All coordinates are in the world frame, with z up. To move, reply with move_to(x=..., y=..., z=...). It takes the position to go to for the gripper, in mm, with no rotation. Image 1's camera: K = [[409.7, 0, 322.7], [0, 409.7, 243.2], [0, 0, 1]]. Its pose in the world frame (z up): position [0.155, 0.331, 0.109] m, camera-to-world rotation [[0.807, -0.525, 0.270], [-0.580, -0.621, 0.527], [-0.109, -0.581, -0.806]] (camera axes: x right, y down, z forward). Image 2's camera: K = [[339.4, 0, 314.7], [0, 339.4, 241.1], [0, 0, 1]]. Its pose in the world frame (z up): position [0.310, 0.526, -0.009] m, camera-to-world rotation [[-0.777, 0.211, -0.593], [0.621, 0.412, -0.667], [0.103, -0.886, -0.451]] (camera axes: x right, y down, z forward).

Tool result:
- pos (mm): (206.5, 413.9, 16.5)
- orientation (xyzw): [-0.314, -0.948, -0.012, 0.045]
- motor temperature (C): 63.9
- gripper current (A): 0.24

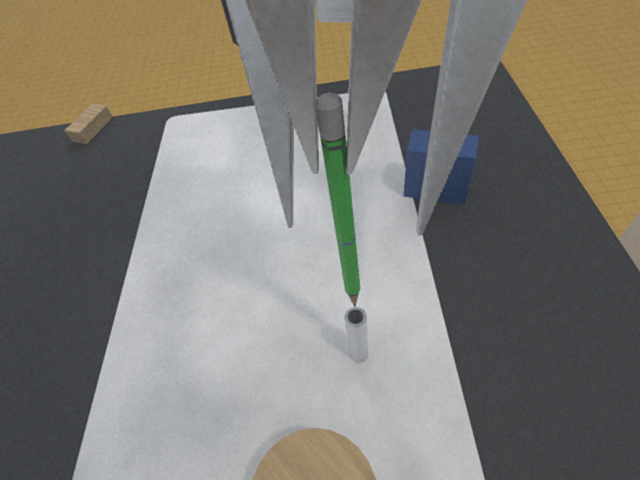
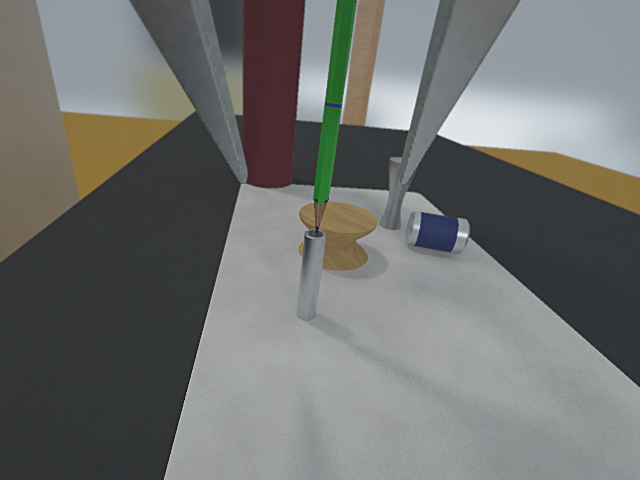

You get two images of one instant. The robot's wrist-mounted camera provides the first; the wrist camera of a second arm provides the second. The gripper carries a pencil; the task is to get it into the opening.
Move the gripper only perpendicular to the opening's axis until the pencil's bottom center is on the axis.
move_to(x=203.8, y=410.2, z=16.5)

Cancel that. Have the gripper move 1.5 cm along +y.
move_to(x=206.5, y=428.9, z=16.5)
